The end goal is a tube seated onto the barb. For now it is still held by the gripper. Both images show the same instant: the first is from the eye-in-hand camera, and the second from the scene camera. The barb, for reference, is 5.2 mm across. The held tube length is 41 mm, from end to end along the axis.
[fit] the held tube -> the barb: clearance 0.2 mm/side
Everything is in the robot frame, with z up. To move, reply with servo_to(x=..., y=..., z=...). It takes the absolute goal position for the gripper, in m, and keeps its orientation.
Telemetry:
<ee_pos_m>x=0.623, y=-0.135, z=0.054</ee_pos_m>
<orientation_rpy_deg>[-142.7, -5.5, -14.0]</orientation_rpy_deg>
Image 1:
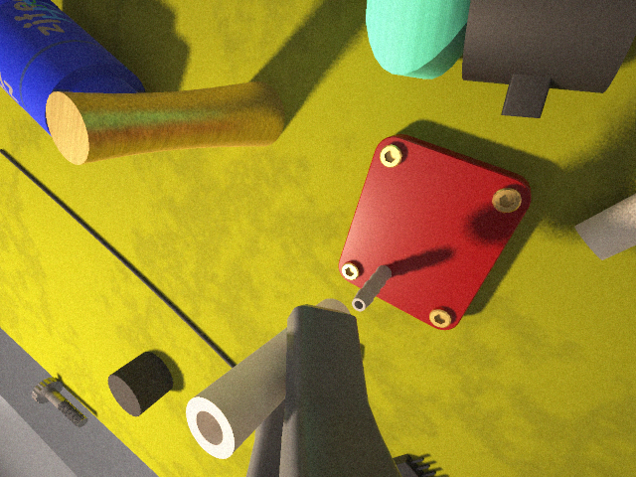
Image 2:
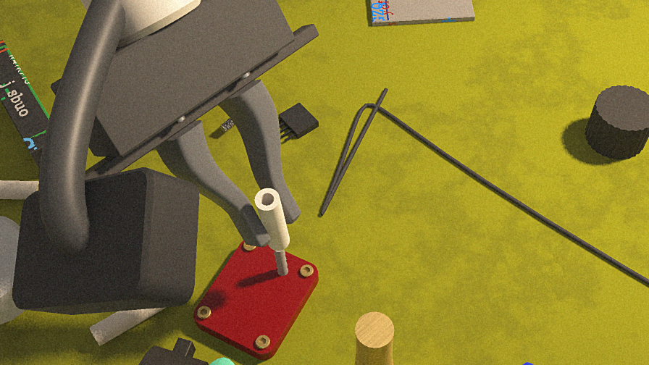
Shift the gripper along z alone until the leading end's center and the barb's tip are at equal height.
servo_to(x=0.623, y=-0.135, z=0.042)
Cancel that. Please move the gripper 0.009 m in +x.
servo_to(x=0.632, y=-0.135, z=0.054)
